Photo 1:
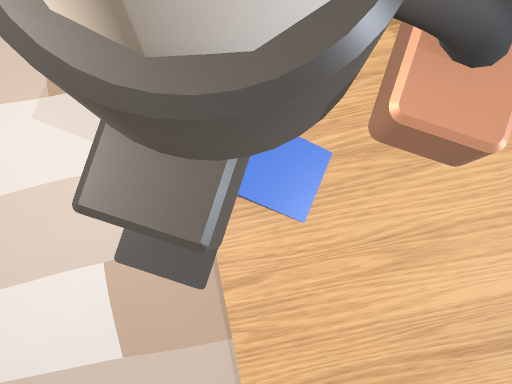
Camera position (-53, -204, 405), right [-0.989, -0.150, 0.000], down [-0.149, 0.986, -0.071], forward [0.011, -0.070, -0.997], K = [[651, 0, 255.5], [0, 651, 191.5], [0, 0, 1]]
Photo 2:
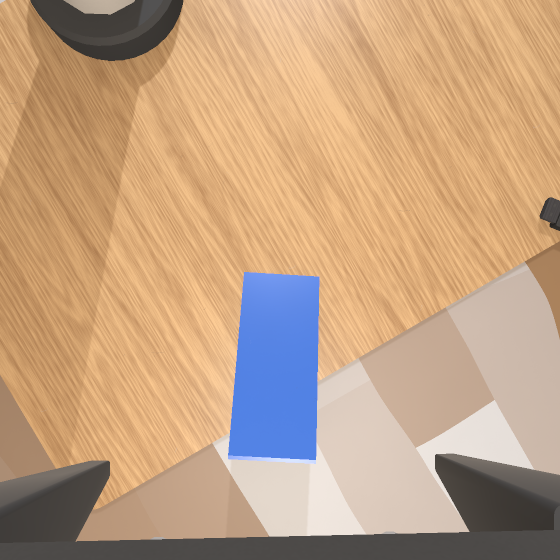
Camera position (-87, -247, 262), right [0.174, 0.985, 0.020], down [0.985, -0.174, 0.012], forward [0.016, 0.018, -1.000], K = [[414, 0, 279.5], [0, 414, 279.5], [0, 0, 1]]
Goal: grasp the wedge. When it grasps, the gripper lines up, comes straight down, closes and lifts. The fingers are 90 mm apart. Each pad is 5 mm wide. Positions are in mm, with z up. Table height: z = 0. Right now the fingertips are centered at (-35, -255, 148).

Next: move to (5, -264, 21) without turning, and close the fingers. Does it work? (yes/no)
yes

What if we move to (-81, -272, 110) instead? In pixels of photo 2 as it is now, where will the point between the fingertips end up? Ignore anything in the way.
(205, 304)

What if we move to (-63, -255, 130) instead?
(258, 353)

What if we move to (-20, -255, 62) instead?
(278, 415)

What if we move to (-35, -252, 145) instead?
(286, 458)

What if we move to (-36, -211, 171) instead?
(471, 472)

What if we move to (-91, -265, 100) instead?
(223, 272)
